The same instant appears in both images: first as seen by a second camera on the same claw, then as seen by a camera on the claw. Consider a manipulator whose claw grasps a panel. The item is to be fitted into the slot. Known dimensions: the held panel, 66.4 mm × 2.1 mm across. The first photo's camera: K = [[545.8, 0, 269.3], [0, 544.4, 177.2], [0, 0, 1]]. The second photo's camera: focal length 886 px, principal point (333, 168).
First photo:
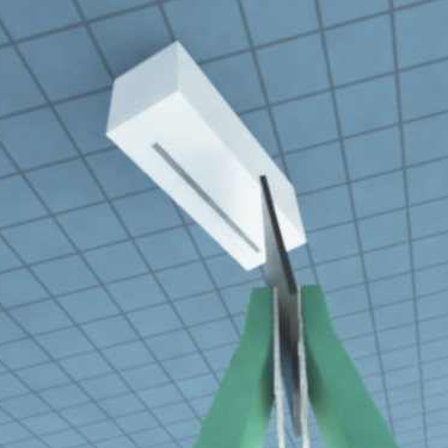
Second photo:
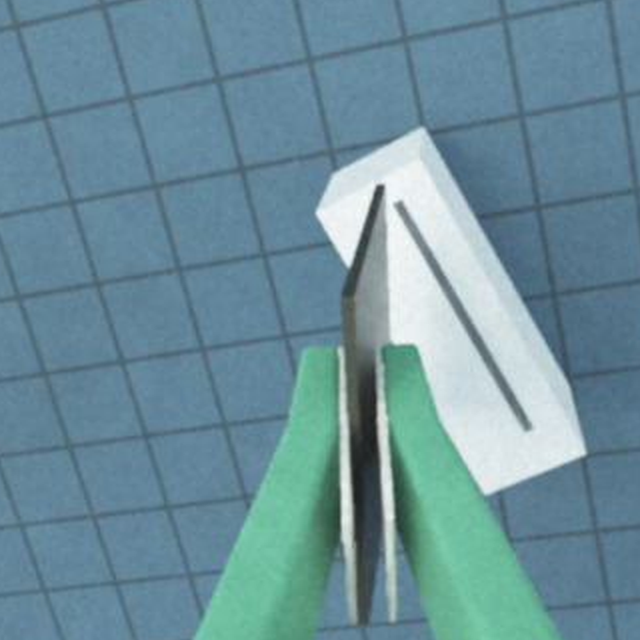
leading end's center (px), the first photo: (267, 251)
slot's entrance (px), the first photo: (212, 203)
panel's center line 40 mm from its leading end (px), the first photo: (290, 347)
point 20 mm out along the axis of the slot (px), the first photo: (215, 244)
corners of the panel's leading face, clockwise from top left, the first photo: (259, 176), (265, 176), (274, 312), (269, 313)
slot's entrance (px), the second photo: (465, 319)
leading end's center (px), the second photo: (385, 324)
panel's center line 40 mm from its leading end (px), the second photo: (362, 439)
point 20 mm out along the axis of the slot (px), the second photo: (466, 359)
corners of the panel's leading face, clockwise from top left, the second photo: (376, 185), (386, 185), (394, 448), (385, 447)
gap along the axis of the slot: 19 mm
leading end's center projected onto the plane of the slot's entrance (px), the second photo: (391, 288)
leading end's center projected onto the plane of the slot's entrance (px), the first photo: (261, 213)
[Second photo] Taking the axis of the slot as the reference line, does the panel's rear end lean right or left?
left
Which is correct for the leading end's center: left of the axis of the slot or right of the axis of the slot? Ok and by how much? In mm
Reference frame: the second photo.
left, 18 mm
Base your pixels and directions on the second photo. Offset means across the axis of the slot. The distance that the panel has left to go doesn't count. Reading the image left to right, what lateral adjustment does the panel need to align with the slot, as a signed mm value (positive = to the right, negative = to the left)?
+18 mm
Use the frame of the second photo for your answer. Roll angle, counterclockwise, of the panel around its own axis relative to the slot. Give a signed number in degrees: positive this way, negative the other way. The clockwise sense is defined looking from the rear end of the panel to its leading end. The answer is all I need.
-28
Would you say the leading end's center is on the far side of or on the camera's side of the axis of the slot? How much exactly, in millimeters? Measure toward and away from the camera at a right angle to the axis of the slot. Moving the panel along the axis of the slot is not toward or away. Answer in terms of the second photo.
camera's side, 7 mm
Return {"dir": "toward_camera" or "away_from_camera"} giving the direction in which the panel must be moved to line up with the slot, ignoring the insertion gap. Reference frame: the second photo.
{"dir": "away_from_camera"}
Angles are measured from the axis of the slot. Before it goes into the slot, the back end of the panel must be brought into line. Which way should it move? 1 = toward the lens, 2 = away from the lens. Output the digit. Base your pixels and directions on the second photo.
1
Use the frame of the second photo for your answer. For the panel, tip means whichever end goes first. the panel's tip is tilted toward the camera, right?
yes
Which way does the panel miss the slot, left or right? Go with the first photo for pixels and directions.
right
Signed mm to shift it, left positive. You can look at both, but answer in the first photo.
17 mm
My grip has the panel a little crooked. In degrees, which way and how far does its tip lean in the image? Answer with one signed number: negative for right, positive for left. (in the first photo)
2°
